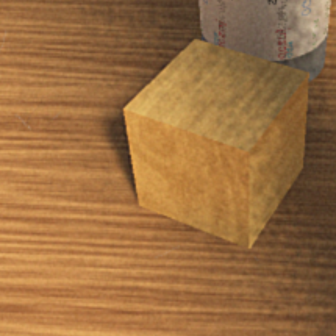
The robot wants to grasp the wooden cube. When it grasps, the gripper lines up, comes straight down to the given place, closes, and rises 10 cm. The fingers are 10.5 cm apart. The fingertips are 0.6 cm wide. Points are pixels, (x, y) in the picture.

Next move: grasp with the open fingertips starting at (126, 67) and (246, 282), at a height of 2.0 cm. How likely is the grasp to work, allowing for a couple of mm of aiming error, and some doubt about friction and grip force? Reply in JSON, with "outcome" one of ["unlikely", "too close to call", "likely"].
{"outcome": "unlikely"}
